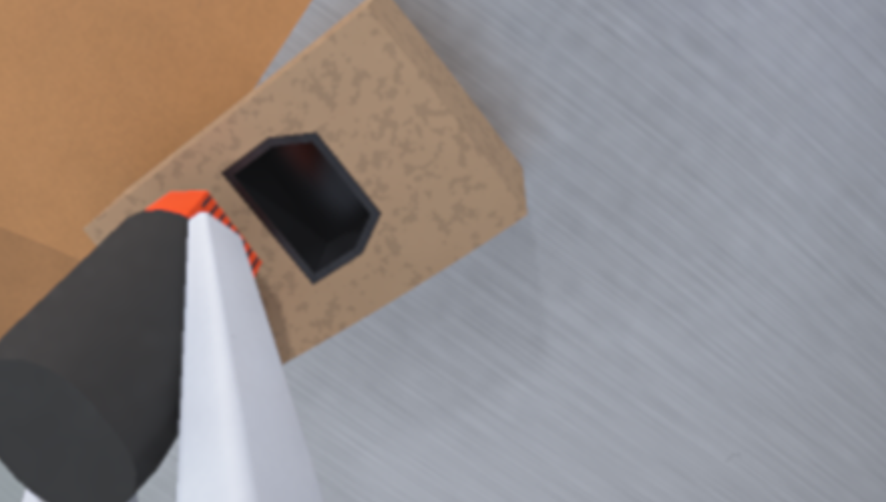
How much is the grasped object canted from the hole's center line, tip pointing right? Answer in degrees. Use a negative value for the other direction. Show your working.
Tip at [203, 245]
30 mm back along its center line: [105, 371]
If it were straight, that would be at [106, 371]
The difference has a component of 0.2 px left
At about 9.55 px/mm, that's 0.2 / 9.55 = 0.0 mm
Its tail end leans asin(0.0 / 30) = 0° that way
Final answer: 0
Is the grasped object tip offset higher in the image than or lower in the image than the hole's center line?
Lower
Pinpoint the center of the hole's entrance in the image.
[307, 202]
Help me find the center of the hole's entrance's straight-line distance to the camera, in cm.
10.6 cm
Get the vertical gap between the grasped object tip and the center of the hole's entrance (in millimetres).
3.9 mm
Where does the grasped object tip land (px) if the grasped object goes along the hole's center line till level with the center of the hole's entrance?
[213, 233]
